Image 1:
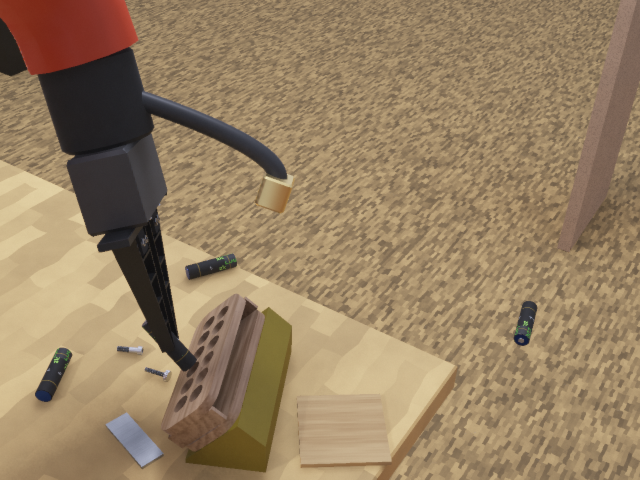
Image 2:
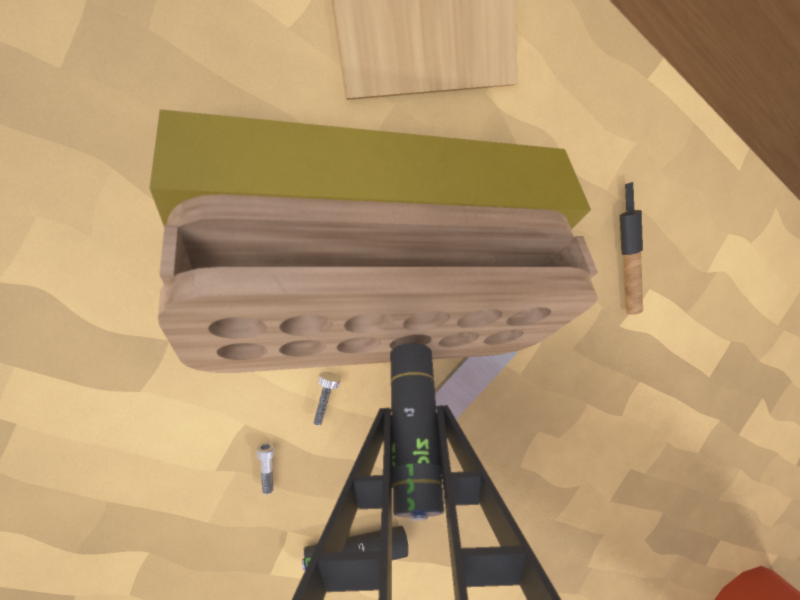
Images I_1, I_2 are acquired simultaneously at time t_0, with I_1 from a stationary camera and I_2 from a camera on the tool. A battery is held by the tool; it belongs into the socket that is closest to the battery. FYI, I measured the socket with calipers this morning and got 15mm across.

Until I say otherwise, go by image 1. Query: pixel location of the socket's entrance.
(192, 369)
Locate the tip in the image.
(190, 365)
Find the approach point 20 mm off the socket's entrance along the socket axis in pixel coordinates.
(173, 355)
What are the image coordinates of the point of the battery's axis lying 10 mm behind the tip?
(182, 356)
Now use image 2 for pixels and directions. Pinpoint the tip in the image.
(410, 351)
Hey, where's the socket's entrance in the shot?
(410, 342)
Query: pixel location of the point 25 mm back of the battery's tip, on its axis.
(414, 424)
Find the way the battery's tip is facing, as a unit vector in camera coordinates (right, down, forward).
[-0.03, -0.84, 0.54]
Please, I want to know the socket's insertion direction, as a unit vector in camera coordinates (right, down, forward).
[-0.15, -0.89, 0.43]
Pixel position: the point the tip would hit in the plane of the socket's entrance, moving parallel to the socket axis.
(409, 341)
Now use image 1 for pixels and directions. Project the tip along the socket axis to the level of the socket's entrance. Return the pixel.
(193, 368)
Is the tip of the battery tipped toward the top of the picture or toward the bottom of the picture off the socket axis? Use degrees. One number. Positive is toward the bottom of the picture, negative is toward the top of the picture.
10
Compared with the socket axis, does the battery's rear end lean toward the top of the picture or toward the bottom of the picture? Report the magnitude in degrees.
Up, 10 degrees
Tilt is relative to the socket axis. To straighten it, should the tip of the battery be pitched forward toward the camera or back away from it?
The tip should be pitched back away from the camera.
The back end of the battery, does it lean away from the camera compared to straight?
Yes
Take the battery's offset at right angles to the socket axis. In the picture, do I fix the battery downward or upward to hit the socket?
Fix it downward in the picture.
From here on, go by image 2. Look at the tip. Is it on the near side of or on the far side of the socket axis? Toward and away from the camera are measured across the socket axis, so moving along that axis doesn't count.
Near side
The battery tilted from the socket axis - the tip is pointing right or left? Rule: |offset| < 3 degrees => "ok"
Right
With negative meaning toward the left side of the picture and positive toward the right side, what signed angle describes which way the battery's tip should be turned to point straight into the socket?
-6°
